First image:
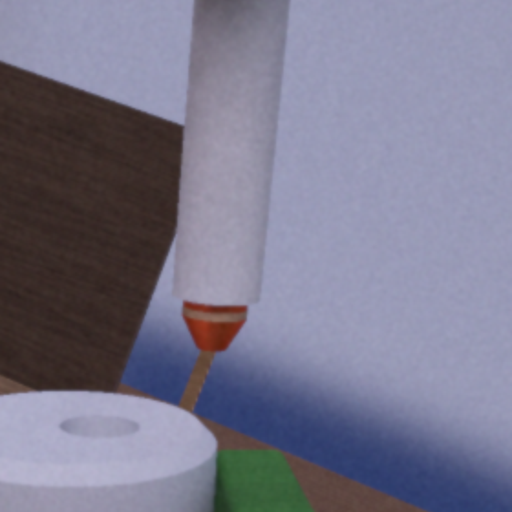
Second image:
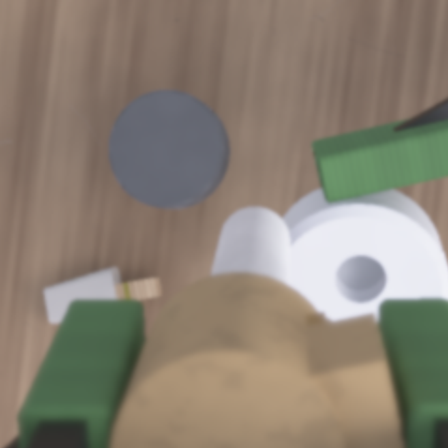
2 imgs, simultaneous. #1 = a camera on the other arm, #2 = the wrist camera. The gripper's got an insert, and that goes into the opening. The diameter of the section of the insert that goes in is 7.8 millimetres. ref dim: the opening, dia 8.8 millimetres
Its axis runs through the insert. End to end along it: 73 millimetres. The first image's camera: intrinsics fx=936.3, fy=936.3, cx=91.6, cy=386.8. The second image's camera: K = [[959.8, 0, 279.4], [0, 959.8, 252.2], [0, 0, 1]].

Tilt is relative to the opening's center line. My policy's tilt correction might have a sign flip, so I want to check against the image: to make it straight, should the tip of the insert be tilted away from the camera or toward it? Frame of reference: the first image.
The tip should be tilted toward the camera.

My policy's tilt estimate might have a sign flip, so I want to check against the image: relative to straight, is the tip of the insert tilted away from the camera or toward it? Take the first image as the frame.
The tip is tilted away from the camera.

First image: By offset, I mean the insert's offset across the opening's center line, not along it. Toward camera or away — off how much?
16 mm away from the camera.

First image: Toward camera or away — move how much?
16 mm toward the camera.

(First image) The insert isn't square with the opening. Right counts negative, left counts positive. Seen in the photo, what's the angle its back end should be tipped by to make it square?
2°

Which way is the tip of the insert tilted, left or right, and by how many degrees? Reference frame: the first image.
Left, 2 degrees

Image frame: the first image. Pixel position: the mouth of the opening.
[99, 426]

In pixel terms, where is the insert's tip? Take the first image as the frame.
[211, 347]

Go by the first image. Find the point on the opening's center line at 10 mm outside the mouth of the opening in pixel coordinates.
[101, 334]

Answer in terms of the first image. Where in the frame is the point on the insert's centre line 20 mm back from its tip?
[226, 180]

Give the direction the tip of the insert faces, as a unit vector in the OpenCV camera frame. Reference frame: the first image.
[-0.05, 0.96, 0.28]

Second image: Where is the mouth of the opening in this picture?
[360, 279]

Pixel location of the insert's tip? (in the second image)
[256, 228]

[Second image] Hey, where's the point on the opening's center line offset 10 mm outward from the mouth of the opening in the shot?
[362, 302]

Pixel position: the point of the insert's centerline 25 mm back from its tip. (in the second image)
[250, 279]

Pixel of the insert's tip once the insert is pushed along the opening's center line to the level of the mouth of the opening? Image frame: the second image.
[259, 217]

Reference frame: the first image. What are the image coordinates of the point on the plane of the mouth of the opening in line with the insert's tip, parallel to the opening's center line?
[209, 395]

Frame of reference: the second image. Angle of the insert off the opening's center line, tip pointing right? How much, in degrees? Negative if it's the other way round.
-2

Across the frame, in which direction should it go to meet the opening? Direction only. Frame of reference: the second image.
right

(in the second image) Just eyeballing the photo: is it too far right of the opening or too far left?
It's too far left.
